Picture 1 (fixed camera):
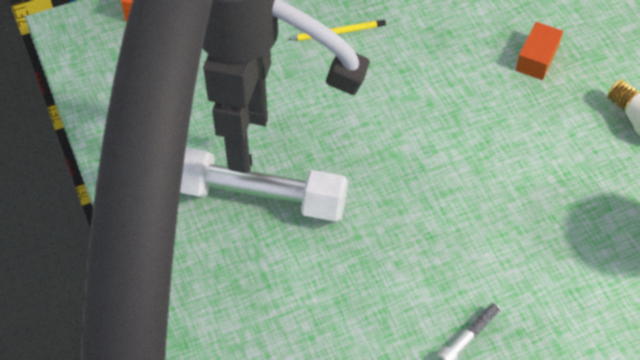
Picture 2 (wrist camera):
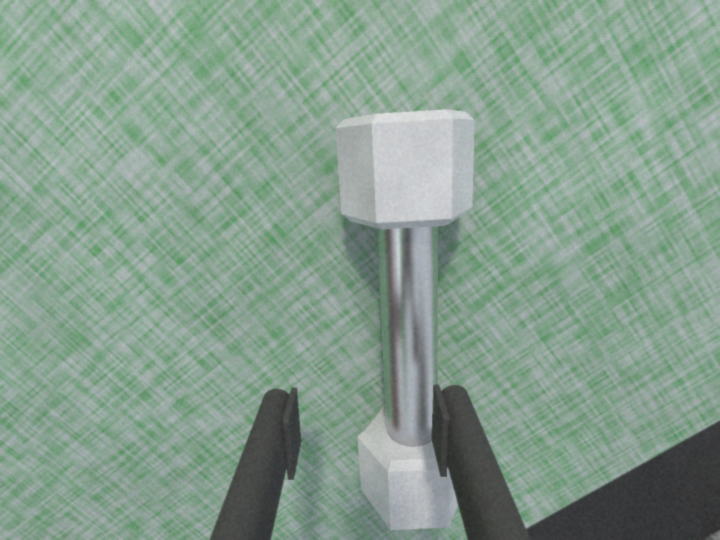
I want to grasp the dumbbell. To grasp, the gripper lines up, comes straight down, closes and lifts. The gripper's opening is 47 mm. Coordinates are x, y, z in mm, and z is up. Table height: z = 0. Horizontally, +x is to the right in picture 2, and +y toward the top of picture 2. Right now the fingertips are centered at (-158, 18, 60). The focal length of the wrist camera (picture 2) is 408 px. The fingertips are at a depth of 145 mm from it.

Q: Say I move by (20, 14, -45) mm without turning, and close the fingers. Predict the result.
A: It's held firmly, and lifts cleanly.

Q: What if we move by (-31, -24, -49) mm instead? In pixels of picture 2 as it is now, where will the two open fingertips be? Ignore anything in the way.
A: (251, 393) and (348, 391)

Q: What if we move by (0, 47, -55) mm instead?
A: (312, 248) and (416, 246)

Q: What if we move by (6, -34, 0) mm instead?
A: (320, 491) and (444, 489)

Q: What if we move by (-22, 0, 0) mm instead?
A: (237, 414) and (369, 412)
